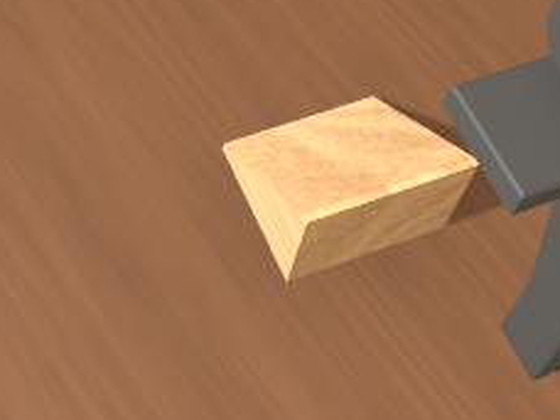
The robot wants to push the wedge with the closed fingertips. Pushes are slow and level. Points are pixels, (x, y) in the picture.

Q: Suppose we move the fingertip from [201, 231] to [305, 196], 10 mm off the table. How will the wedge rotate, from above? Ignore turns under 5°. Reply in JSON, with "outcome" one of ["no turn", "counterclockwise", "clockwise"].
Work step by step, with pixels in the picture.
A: In the picture, it goes mostly right.
The center of mass is at [348, 184].
The push's line passes through the center of mass.
Pushing right, through the center of mass, slides it with almost no turn.
Answer: {"outcome": "no turn"}
